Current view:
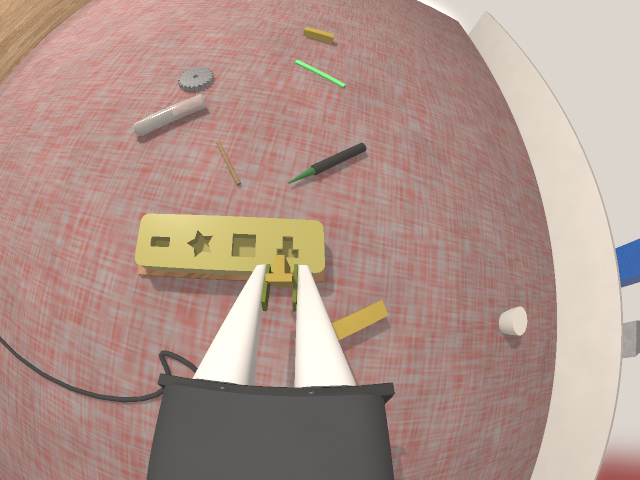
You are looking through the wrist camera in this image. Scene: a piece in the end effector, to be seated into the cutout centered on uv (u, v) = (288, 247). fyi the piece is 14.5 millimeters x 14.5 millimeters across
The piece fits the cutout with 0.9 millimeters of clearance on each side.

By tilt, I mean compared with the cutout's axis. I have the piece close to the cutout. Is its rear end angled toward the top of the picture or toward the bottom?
Bottom

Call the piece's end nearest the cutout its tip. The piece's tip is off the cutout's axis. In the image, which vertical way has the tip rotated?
Up

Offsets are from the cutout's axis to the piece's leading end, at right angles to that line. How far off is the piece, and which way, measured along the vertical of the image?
24.4 mm toward the bottom

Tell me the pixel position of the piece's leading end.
[286, 277]

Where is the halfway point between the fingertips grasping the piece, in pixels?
[282, 269]

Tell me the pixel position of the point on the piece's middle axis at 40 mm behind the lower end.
[280, 270]

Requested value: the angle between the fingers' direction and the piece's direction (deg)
53°

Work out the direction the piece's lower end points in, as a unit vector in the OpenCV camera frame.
[-0.02, 0.24, 0.97]

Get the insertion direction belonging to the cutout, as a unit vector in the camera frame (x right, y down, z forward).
[-0.21, 0.30, 0.93]

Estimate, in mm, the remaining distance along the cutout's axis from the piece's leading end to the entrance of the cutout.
Unclear at this size: about 1 to 22 mm. A closer look would help.

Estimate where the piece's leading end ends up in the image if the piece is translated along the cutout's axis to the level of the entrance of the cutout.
[285, 278]

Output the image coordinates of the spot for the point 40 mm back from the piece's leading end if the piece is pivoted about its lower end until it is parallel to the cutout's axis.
[293, 265]
